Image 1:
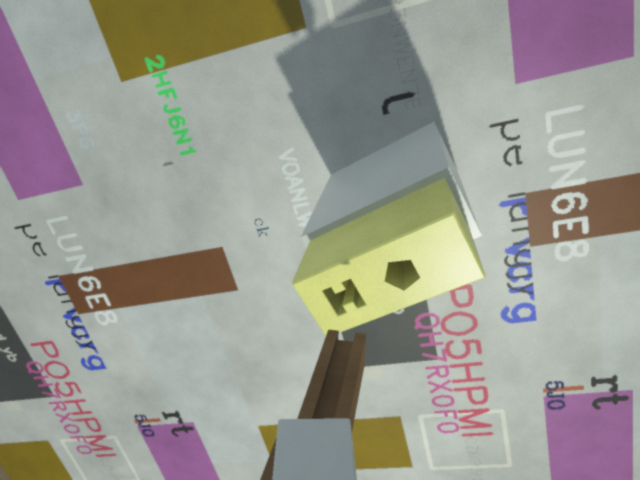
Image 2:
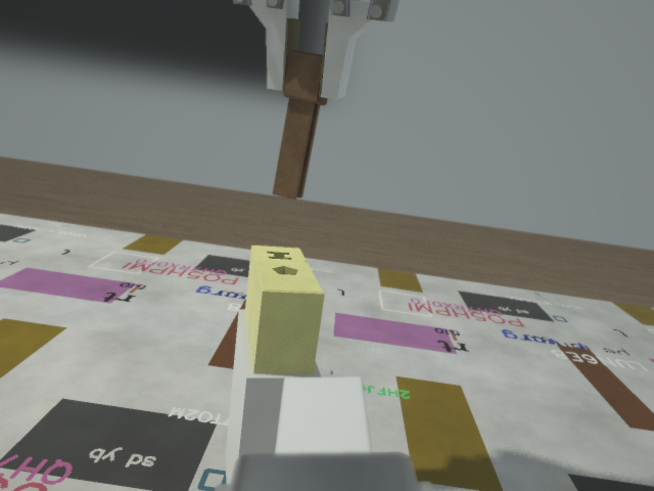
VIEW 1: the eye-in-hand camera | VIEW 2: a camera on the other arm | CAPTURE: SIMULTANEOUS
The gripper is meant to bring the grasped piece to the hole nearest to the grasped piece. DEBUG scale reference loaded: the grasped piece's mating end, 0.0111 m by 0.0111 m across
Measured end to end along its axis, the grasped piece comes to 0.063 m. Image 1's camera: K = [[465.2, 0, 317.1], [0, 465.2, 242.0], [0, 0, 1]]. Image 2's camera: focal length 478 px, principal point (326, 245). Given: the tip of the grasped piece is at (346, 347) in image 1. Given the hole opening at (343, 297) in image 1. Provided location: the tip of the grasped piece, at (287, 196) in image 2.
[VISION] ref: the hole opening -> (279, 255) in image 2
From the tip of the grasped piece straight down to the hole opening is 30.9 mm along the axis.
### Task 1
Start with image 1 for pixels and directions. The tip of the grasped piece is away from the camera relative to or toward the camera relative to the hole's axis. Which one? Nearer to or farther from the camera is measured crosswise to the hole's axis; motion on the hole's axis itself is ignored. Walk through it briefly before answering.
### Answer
Image 1: tip at (346, 347), hole at (343, 297)
Image 2: tip at (287, 196), hole at (279, 255)
Let g be the gap along the axis, d the offset away from image 1's camera, and s the offset to the right in image 1
s ≈ 3.9 mm
In image 1 it looks 13.9 mm out along the axis: 0.53 g + 0.85 d - 0.02 s = 13.9
In image 2 it looks 28.0 mm out along the axis: 0.95 g + 0.14 d - 0.26 s = 28.0
Solving: g = 31.0 mm, d = -2.9 mm
So: Toward

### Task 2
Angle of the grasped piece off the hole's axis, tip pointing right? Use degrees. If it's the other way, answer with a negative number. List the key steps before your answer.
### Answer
Tip at (346, 347)
20 mm back along its center line: (335, 391)
If it were straight, that would be at (338, 395)
The difference has a component of 3.8 px left
At about 3.93 px/mm, that's 3.8 / 3.93 = 1.0 mm
Its tail end leans asin(1.0 / 20) = 3° that way, so its tip points right
So: 3

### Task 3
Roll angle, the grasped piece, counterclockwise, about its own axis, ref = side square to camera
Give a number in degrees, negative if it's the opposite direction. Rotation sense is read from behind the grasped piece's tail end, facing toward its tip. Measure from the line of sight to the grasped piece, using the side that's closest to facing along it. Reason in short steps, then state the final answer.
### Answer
Across its tip, its midline runs from (328, 344) to (365, 349)
Square to the camera, that would run from (328, 341) to (365, 352)
So it's rolled about 11° counterclockwise
So: 11

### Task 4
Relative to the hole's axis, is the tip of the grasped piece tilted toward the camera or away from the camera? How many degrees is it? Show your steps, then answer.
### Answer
Tip at (346, 347)
20 mm back along its center line: (335, 391)
If it were straight, that would be at (338, 395)
The difference has a component of 2.9 px toward the camera
At about 2.97 px/mm, that's 2.9 / 2.97 = 1.0 mm
Its tail end leans asin(1.0 / 20) = 3° that way, so its tip points away from the camera
So: Away, 3°

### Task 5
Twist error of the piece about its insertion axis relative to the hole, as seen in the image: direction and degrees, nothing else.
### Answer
clockwise 30°

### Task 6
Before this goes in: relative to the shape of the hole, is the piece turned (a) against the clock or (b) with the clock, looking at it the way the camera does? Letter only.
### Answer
b
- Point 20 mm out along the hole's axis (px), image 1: (336, 330)
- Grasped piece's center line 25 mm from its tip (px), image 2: (297, 142)
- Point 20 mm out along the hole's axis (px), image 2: (283, 216)
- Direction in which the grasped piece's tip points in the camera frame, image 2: [-0.20, 0.95, 0.24]
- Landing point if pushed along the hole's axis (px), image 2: (280, 258)
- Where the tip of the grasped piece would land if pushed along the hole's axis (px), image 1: (356, 293)
